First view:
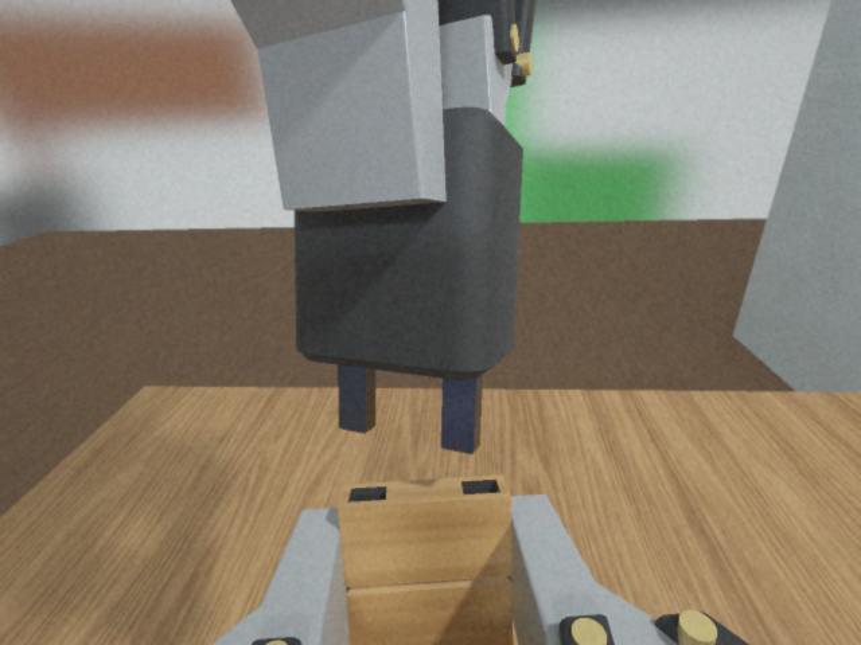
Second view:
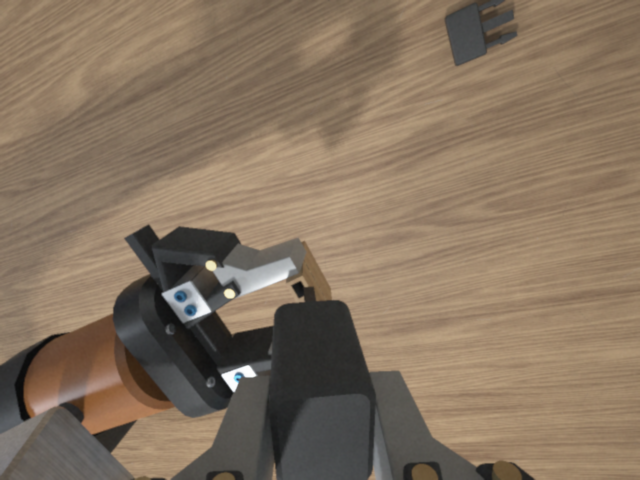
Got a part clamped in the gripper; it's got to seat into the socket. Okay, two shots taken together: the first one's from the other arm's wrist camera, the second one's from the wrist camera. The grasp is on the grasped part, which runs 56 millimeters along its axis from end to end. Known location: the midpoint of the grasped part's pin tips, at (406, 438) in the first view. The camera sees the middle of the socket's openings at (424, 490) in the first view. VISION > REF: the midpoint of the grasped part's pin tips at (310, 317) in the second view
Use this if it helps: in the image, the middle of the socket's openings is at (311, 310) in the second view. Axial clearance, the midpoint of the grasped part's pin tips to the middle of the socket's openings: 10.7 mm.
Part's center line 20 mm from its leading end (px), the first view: (407, 336)
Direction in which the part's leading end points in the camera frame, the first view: [-0.02, 0.99, 0.14]
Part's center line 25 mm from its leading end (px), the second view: (315, 360)
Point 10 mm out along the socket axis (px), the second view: (311, 322)
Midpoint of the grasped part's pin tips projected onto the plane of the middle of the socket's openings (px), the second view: (310, 303)
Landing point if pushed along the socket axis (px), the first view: (409, 489)
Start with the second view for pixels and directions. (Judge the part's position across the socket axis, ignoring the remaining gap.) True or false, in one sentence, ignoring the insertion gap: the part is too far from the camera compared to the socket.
False, it is not too far from the camera.
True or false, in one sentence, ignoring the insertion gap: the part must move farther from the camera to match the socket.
True, it must move farther from the camera.
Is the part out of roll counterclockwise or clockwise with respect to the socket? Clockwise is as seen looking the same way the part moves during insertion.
Clockwise
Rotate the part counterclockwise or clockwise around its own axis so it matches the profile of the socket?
Counterclockwise
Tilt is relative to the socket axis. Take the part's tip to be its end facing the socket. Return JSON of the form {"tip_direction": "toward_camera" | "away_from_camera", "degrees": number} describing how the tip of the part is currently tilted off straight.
{"tip_direction": "toward_camera", "degrees": 2}
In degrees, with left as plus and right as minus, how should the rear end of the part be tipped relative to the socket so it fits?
+4°
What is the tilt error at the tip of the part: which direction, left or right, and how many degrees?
Left, 4°
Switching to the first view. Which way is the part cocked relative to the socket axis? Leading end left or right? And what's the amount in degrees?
4° left
